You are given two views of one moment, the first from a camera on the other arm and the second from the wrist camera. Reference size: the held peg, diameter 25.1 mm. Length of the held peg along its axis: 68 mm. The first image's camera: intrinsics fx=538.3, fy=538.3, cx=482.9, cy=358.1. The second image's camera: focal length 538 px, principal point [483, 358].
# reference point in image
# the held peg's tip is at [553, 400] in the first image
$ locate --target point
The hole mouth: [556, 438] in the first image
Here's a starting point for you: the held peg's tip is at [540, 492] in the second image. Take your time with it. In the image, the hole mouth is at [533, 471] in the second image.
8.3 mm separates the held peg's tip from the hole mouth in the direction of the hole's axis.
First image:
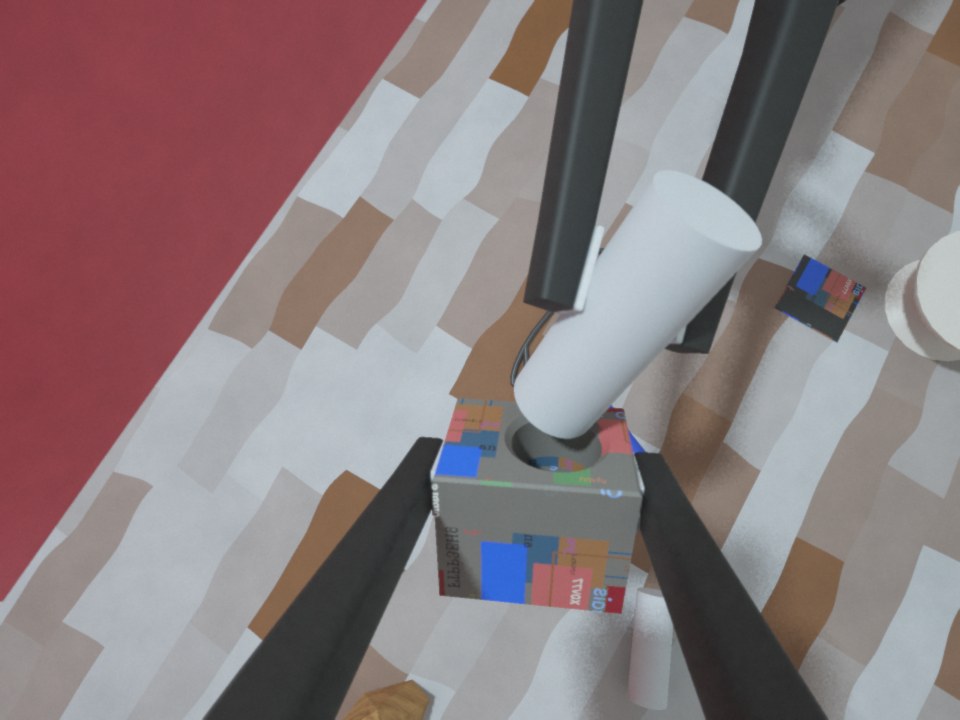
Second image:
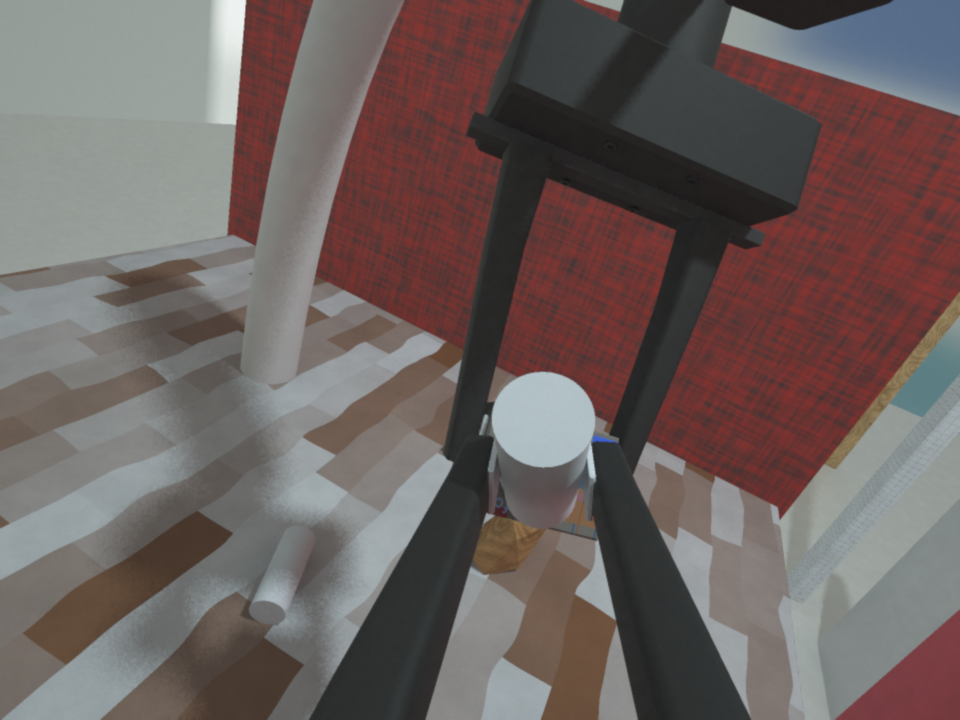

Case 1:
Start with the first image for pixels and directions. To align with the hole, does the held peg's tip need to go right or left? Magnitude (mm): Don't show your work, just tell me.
1.5 mm right

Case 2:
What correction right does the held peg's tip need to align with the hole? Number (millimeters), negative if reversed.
1.5

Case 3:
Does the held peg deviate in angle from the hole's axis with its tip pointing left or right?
left

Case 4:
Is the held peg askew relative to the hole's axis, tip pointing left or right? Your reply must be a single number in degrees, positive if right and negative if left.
-24

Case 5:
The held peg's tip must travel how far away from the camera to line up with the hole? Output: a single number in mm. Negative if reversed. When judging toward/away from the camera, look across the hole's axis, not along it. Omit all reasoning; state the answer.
-6.7

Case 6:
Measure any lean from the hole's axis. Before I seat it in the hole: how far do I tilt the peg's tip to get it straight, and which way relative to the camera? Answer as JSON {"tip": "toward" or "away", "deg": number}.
{"tip": "toward", "deg": 17}
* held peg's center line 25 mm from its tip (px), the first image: [598, 345]
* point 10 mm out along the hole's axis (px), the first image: [558, 408]
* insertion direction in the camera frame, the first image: [0.00, 0.88, 0.47]
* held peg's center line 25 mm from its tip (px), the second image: [541, 470]
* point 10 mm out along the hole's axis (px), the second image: [543, 473]
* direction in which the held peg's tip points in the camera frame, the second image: [0.08, 0.49, 0.87]
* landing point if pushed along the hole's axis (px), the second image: [532, 489]
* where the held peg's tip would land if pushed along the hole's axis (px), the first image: [552, 424]
